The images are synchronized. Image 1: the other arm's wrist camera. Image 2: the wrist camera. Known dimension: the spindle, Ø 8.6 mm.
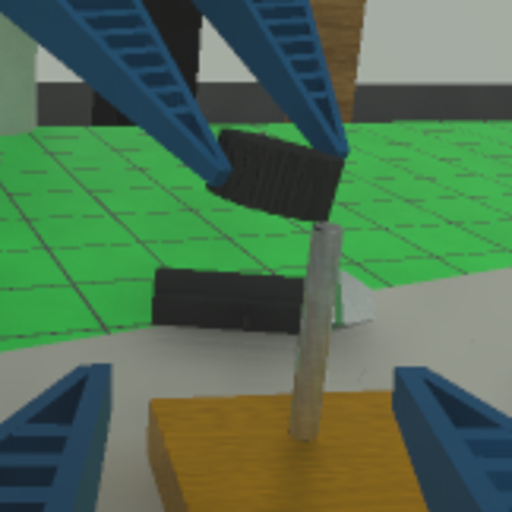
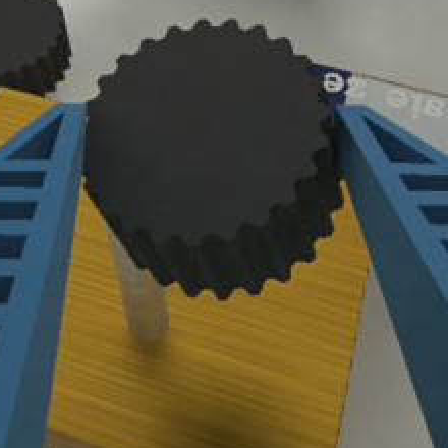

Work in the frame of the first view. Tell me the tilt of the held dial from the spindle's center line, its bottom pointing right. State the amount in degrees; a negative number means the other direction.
-9
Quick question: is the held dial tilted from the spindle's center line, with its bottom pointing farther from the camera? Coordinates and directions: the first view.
No
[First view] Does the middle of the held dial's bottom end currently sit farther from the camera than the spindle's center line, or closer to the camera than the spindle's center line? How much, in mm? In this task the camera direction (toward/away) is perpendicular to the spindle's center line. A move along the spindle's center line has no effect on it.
Closer, 4.0 mm
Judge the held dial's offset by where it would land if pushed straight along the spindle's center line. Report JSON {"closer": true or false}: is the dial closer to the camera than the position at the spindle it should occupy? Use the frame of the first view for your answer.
{"closer": true}
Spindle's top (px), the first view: (328,225)
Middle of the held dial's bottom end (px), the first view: (266,203)
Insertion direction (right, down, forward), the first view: [-0.07, 0.95, 0.30]
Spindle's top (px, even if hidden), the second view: (119,160)
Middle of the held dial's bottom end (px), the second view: (224,182)
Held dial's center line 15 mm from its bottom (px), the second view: (200,126)
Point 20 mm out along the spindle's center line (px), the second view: (106,83)
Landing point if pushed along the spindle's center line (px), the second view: (225,201)
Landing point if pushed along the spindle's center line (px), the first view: (264,223)
